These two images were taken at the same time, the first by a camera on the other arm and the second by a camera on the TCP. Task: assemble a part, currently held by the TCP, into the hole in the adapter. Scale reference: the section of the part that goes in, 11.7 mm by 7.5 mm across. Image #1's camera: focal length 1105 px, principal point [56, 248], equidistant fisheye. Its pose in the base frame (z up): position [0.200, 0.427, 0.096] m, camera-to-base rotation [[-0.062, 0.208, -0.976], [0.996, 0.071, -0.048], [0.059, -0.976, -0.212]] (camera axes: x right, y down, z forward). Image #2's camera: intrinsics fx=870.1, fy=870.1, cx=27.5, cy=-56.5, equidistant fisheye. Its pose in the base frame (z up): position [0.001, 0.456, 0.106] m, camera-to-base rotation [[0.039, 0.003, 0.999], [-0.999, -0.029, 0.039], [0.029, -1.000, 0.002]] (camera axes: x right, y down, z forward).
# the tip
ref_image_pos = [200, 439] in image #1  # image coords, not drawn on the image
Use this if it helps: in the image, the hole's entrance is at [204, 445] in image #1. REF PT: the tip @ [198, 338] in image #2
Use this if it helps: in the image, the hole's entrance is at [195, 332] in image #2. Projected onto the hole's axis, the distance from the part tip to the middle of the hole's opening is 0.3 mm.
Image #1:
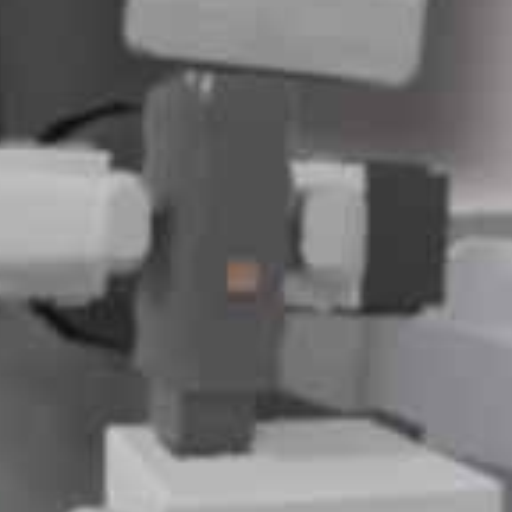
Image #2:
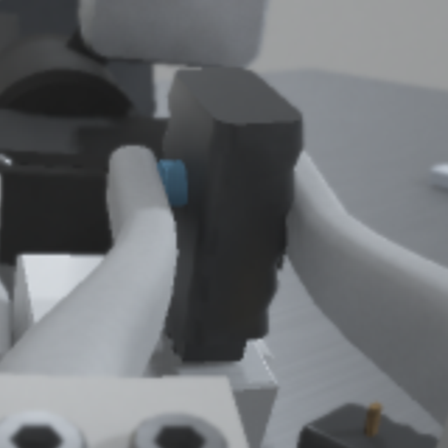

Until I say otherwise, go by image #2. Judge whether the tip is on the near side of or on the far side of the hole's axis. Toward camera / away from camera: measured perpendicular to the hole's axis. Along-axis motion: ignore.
Near side

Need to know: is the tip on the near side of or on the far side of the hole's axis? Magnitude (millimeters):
2 mm to the near side

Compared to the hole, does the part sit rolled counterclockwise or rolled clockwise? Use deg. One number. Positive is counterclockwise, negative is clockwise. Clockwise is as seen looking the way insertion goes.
3

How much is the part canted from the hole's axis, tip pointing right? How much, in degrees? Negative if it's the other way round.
2
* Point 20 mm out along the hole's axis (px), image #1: [207, 232]
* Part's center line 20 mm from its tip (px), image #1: [211, 229]
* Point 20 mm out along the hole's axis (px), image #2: [222, 196]
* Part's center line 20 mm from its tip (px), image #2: [221, 200]
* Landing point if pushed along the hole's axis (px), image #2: [198, 339]
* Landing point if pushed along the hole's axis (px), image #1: [200, 442]

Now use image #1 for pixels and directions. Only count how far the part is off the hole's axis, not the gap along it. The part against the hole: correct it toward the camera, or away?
toward the camera

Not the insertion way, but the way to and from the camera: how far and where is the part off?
2 mm too far from the camera
